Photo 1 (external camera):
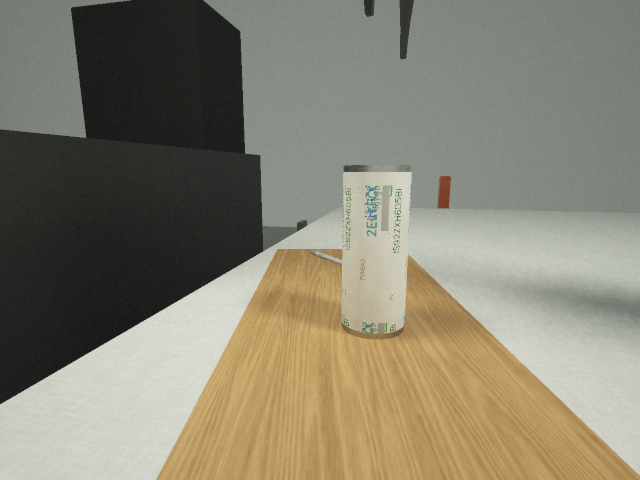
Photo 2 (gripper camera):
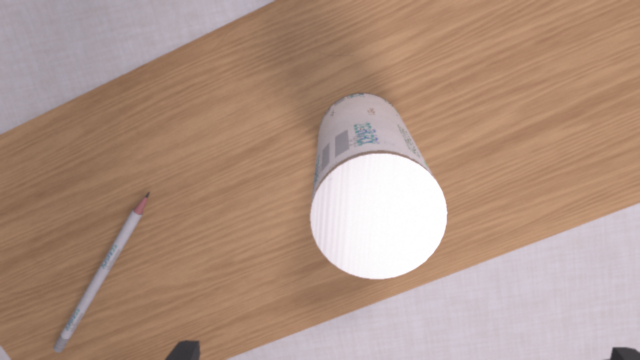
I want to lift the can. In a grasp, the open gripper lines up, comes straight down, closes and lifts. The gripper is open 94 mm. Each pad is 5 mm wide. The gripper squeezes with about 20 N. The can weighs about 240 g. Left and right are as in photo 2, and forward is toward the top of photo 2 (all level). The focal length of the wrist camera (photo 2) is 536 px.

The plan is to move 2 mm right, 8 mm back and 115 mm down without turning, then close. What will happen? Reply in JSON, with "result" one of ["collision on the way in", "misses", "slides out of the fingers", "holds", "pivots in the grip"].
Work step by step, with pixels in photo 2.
Open fingertips: (265, 199) and (482, 201)
Their height above the table: 109 mm
Way in: clear.
The fingers overlap it by 25 mm from their tips.
Width at the pads: 52 mm
Once gripped, the pads press on it head-on.
Weight: about 240 g
Center of mass: (367, 166), 2 mm horizontally from the middle of where it's gripped
The pads can hold that.
Answer: {"result": "holds"}
